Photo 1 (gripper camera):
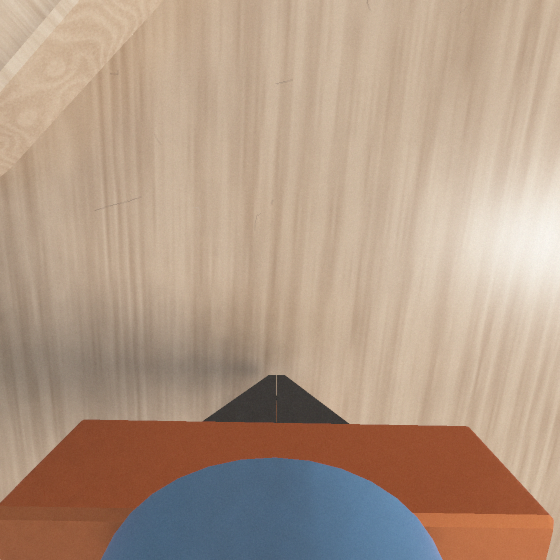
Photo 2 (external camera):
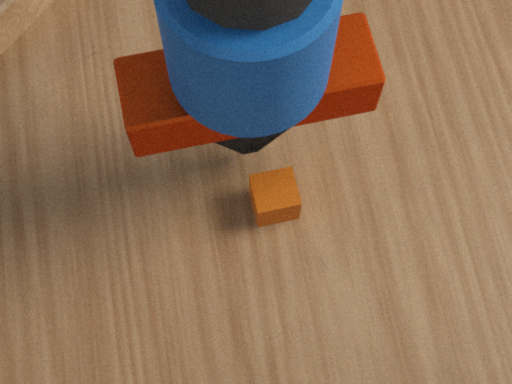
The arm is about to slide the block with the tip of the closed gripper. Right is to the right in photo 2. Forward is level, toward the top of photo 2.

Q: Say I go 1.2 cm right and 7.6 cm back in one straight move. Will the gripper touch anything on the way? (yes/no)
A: yes
